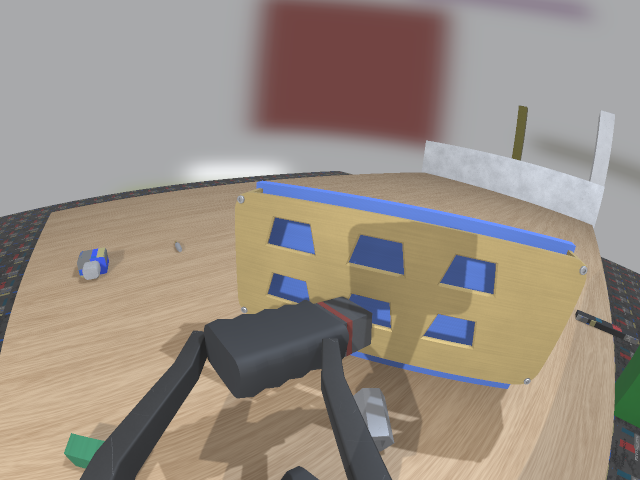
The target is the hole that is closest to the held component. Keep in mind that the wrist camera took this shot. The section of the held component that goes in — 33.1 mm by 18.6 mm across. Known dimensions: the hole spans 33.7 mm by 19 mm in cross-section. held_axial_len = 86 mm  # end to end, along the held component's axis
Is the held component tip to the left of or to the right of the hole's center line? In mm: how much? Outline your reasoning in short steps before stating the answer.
Leading end at [354, 317], hole at [367, 311]
Gap along the axis ≈ 9.9 mm
Pushed straight in, it lands at [358, 309]
Its miss has a component of 9.3 px to the left
Scale that way ≈ 1.6 px/mm
Offset = 9.3 / 1.6 = 5.8 mm
Answer: Left, 5.8 mm
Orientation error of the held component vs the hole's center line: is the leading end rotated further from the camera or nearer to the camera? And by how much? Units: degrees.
Further, 3°
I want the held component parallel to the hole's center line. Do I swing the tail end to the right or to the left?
Right
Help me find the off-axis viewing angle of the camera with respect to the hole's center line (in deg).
35°
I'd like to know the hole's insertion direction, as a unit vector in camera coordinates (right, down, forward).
[0.36, -0.32, 0.88]
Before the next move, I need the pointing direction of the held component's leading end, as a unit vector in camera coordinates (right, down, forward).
[0.73, -0.06, 0.68]
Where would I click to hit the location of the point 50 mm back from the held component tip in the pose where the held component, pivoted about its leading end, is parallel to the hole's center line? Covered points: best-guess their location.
[326, 374]
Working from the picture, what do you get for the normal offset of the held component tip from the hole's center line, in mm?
5.8 mm
